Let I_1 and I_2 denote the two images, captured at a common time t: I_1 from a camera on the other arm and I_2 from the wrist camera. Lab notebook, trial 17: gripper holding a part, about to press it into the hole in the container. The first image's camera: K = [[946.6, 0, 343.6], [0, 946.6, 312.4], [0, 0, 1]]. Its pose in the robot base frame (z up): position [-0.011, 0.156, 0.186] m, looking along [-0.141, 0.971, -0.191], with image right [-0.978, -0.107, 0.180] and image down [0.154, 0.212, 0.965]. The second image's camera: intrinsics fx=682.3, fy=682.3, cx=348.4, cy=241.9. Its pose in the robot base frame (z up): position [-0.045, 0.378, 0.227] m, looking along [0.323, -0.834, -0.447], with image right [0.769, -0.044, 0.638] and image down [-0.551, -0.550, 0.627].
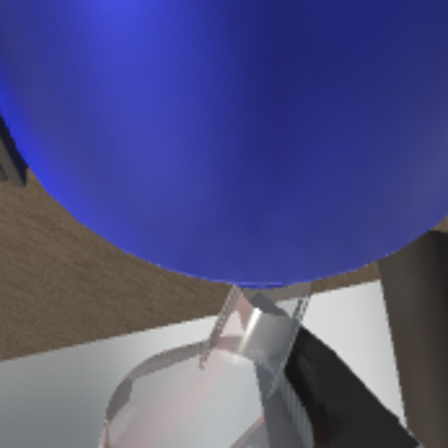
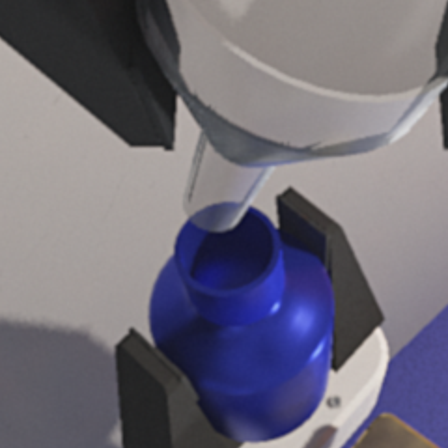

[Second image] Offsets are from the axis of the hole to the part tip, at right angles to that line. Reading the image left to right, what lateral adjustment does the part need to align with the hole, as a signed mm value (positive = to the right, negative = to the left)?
+1 mm
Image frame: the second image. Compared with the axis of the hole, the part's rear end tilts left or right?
right
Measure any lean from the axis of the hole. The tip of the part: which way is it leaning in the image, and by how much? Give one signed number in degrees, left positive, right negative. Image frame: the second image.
19°
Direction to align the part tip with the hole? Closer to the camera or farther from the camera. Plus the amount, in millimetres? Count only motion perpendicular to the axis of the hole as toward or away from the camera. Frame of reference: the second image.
farther, 2 mm
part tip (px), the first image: (275, 284)
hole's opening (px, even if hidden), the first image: (261, 203)
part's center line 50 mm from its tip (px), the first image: (207, 447)
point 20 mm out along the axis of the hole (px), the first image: (261, 269)
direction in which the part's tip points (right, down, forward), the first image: [0.30, -0.56, -0.77]
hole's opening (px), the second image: (227, 247)
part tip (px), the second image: (212, 205)
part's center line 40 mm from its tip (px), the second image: (282, 53)
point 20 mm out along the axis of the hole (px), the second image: (214, 196)
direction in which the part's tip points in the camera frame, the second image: [-0.38, 0.43, 0.82]
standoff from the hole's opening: 21 mm
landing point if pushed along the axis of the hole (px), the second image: (226, 258)
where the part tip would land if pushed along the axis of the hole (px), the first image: (277, 217)
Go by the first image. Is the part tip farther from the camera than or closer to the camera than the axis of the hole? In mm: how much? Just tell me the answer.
closer, 2 mm
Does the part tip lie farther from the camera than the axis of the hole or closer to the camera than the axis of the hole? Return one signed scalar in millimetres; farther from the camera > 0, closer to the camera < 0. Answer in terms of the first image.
-2
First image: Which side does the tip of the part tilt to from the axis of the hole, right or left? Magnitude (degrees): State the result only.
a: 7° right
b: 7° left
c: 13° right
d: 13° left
c
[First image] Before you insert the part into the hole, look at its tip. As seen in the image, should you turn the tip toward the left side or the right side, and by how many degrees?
The left side, 13 degrees
